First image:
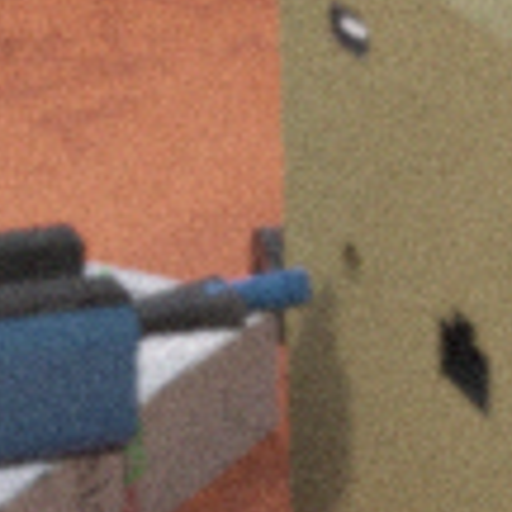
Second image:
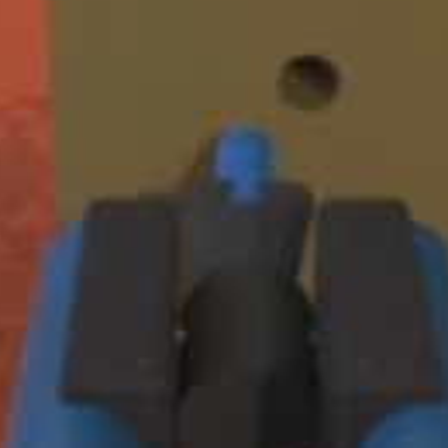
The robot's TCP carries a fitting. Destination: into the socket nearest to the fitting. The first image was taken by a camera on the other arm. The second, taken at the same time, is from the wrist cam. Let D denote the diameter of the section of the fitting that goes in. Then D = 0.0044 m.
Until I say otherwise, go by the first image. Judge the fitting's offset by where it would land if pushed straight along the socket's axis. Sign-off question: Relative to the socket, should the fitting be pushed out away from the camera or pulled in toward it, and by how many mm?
In toward the camera, 6 mm
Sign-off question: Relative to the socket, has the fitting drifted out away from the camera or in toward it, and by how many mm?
Out away from the camera, 6 mm
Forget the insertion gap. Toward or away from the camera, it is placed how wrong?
Too far away from the camera
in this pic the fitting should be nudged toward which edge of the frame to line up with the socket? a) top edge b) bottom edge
a
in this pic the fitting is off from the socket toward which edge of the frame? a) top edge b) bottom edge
b
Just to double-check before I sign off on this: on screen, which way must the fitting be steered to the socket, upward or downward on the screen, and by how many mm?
Upward, 1 mm
